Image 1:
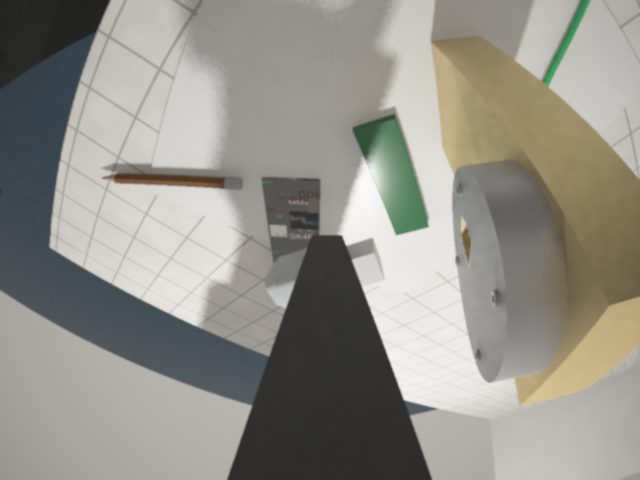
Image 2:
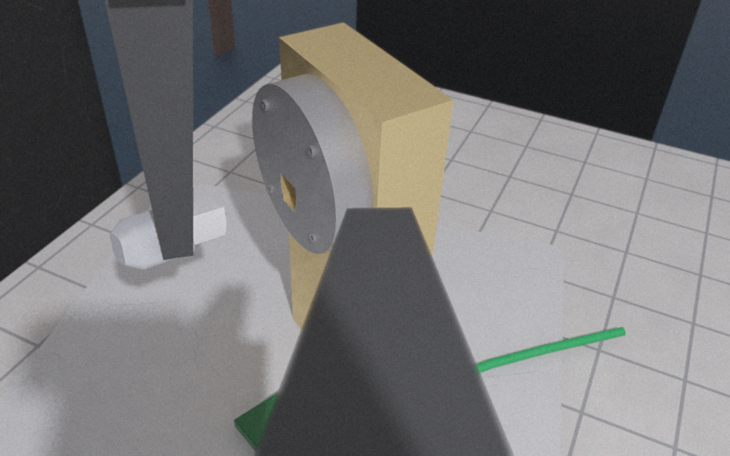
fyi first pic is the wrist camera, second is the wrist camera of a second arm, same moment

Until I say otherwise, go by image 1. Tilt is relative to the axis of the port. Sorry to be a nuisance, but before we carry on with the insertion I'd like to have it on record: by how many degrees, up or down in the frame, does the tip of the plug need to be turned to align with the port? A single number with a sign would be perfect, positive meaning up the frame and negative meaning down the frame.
-9°
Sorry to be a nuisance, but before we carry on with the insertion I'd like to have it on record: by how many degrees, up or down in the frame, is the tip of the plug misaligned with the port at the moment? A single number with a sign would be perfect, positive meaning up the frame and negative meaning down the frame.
+9°
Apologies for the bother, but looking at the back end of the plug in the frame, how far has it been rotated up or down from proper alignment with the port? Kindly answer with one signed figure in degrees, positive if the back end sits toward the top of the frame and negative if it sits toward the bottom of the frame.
-9°
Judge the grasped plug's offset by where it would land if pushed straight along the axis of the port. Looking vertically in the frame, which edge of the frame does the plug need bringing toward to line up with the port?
The top edge
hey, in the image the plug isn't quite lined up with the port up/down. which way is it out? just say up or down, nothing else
down
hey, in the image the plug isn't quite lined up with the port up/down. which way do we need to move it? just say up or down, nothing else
up
